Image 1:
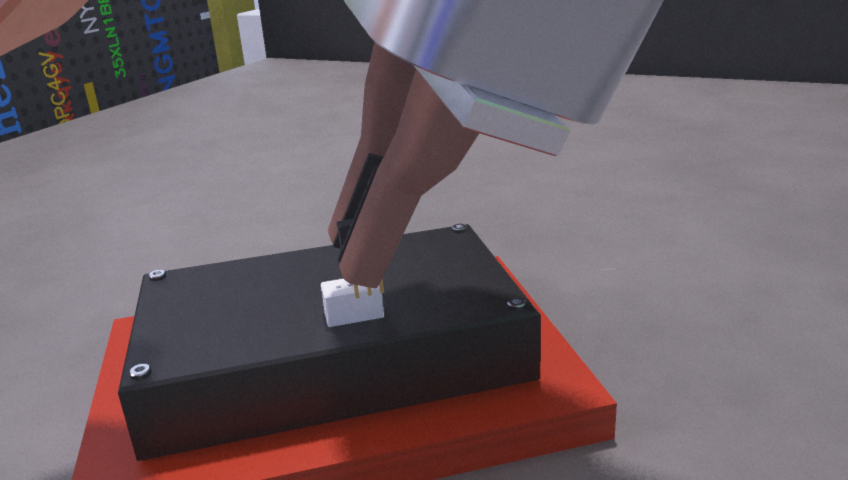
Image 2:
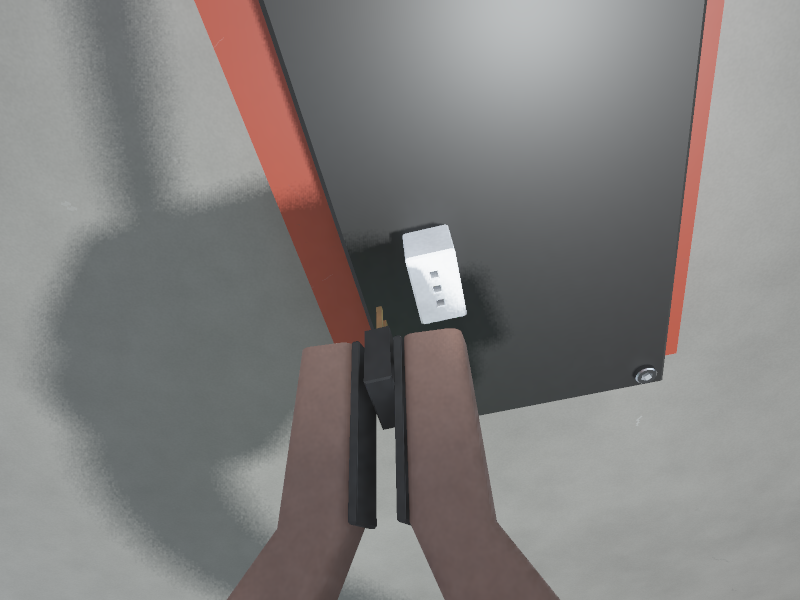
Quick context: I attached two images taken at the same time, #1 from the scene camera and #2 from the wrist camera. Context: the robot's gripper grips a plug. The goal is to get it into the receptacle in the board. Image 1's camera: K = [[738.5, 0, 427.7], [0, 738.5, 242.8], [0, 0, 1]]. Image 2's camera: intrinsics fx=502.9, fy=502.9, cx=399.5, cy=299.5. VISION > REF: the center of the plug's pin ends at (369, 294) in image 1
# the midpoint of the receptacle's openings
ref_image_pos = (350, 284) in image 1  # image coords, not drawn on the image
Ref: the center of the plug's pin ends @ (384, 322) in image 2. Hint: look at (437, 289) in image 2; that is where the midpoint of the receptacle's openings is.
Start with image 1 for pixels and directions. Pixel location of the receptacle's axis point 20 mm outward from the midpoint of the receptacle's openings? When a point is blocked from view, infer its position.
(343, 221)
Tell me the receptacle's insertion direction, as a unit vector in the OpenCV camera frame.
[0.06, 0.91, 0.42]
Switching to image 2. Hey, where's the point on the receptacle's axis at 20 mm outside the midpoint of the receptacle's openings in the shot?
(451, 358)
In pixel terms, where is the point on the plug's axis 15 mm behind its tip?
(385, 373)
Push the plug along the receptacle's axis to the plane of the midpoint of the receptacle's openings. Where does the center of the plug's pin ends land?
(383, 316)
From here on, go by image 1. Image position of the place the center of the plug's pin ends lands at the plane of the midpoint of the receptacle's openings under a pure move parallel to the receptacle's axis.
(370, 301)
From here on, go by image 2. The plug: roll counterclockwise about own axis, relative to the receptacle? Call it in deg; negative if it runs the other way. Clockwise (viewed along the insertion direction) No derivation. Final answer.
1.3
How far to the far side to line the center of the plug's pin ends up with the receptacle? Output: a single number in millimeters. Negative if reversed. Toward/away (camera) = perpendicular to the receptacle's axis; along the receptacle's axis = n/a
-5
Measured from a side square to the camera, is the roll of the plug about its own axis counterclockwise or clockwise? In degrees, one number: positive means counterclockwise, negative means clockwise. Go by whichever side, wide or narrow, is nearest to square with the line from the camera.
13.6
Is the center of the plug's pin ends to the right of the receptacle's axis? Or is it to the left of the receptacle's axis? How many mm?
11 mm left
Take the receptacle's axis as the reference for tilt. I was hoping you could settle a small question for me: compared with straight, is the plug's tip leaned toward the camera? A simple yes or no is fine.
No
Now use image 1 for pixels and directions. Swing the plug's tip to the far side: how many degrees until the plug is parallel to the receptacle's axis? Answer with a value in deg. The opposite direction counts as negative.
-0.2
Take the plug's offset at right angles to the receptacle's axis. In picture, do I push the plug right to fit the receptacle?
No
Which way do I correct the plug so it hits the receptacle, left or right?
left
